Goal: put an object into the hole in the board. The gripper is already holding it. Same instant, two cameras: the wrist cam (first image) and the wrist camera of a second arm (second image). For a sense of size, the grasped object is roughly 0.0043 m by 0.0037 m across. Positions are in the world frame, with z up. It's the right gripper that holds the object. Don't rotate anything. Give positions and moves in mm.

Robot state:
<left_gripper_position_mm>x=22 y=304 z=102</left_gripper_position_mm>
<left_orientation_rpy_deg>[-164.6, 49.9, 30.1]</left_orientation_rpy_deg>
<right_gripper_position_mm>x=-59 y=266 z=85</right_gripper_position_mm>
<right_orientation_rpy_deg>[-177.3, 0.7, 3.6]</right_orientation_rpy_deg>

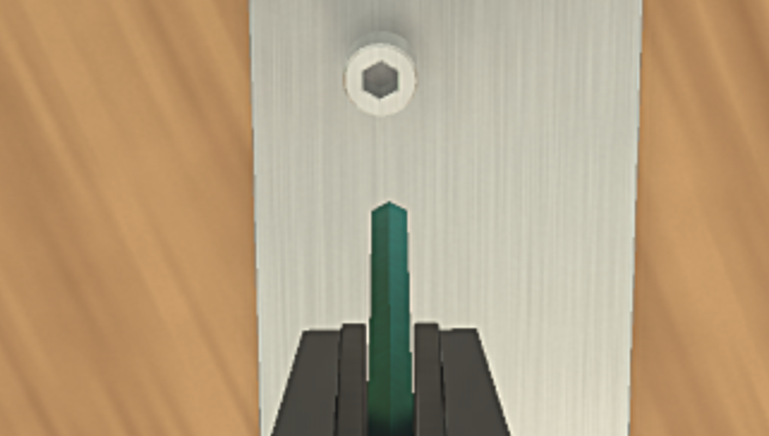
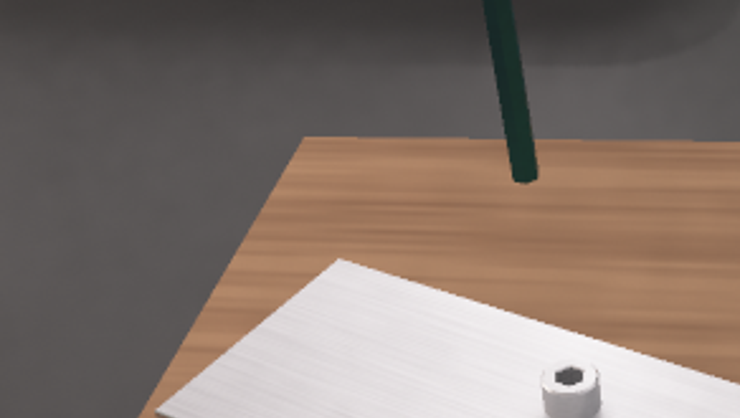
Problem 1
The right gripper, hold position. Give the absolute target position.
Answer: x=-59 y=266 z=85
